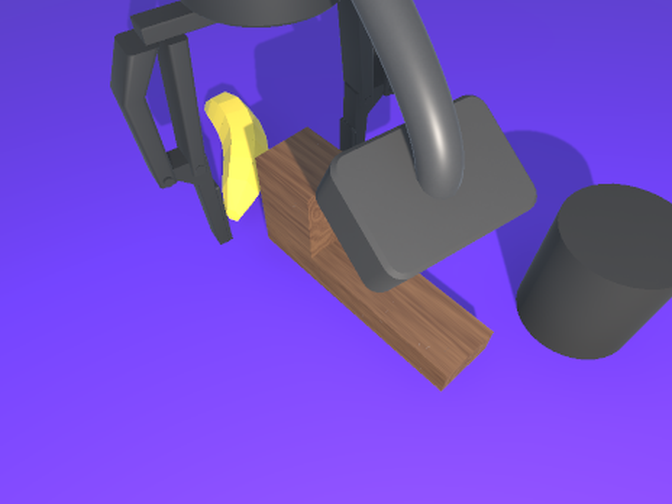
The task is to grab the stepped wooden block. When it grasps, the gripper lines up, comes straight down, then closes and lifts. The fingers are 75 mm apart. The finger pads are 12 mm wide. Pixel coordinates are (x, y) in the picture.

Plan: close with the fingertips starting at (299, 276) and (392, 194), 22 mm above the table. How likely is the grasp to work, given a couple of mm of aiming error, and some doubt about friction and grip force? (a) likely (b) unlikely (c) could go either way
c
